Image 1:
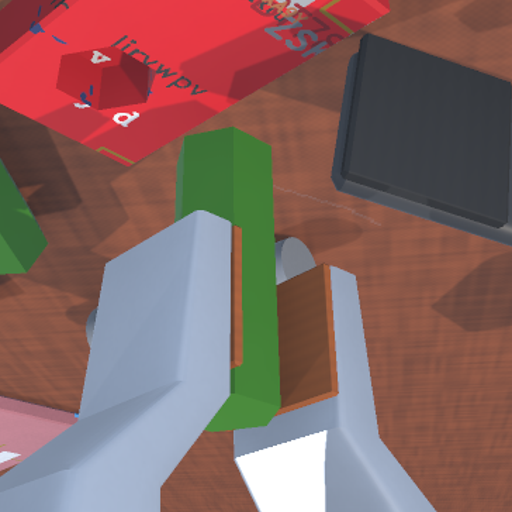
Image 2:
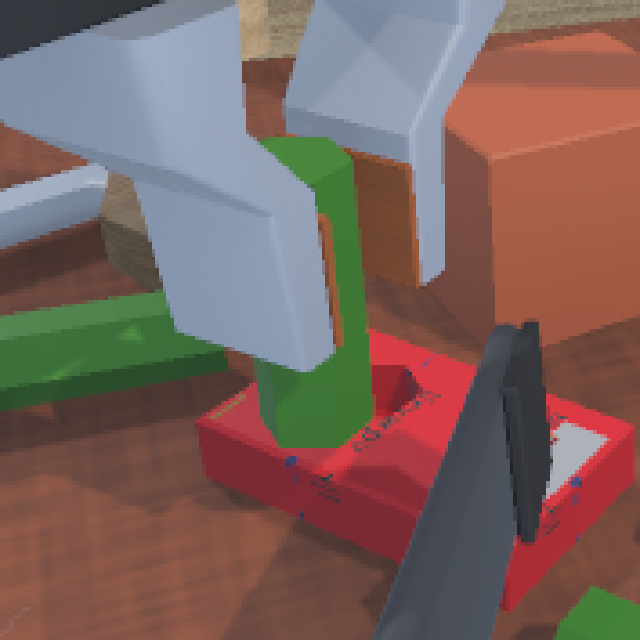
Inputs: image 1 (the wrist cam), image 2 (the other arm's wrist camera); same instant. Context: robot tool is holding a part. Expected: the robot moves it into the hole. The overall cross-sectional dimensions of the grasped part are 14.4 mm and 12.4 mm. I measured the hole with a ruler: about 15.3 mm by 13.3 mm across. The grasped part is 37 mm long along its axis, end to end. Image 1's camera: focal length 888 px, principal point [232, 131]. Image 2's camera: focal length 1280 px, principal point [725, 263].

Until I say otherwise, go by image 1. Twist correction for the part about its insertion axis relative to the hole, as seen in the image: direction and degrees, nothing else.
clockwise 4°
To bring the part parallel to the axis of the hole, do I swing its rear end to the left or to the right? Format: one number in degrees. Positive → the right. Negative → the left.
0
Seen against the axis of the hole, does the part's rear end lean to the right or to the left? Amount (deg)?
0 degrees
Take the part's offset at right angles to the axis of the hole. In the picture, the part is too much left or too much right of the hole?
Too much right
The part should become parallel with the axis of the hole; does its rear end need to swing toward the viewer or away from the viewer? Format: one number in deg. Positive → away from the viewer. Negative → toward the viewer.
1
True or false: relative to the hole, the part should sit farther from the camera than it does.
False
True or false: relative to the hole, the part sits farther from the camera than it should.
True
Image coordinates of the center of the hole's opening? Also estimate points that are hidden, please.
[105, 79]
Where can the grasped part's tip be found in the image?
[223, 155]
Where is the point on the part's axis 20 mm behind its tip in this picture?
[223, 282]
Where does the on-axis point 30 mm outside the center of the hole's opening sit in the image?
[85, 272]
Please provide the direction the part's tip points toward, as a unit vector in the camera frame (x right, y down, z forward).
[0.00, -0.81, 0.58]
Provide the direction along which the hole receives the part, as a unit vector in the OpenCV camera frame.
[0.00, -0.82, 0.57]
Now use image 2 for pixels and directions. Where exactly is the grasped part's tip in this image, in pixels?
[318, 418]
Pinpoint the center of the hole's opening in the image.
[370, 390]
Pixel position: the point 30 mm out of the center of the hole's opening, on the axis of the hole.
[351, 206]
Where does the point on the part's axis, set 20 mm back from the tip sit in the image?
[303, 286]
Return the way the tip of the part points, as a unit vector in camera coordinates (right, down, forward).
[-0.06, 0.87, 0.49]
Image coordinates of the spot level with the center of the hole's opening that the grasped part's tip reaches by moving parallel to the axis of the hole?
[325, 468]
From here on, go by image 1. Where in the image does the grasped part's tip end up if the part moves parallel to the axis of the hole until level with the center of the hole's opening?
[223, 109]
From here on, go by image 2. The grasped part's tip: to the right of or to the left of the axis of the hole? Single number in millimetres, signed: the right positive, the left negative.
-7.3
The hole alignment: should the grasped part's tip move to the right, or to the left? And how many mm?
7.3 mm right
